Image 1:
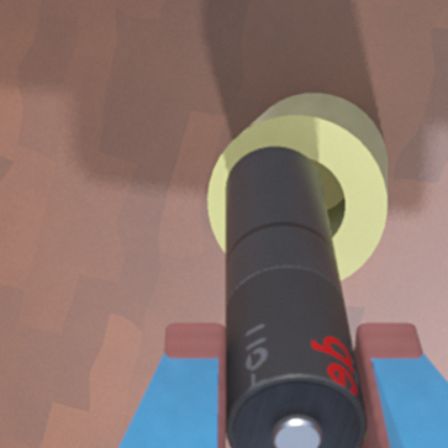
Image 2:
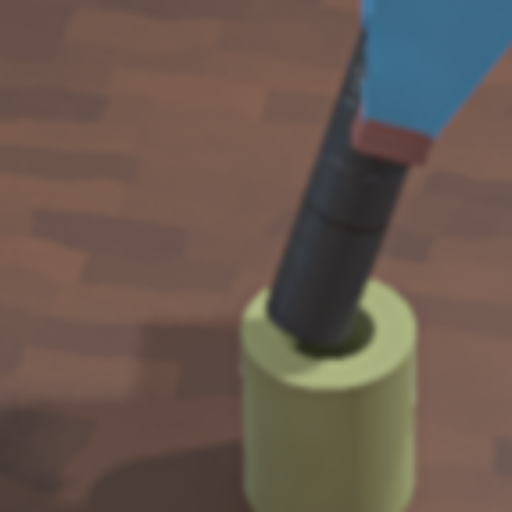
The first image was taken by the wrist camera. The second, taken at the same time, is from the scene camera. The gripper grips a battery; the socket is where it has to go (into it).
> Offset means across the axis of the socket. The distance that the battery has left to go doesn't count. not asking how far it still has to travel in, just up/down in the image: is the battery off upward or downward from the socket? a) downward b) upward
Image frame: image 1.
b

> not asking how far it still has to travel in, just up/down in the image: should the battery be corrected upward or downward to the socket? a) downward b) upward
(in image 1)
a

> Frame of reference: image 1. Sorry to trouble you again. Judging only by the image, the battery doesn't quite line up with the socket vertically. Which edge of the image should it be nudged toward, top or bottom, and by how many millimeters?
Bottom, 3.4 mm

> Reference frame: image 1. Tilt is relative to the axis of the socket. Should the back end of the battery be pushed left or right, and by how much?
Left, 9.6°

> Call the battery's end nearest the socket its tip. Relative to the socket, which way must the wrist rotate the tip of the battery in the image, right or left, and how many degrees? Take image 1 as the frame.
Right, 9.6 degrees

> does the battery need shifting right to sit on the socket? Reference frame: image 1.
yes

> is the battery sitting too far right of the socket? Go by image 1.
no

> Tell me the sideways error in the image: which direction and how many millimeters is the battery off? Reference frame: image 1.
Left, 2.9 mm

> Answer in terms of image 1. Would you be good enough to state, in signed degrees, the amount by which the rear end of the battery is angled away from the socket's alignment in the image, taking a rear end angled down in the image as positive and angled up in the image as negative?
+17.6°

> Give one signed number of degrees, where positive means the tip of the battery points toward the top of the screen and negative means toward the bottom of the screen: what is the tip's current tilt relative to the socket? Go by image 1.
17.6
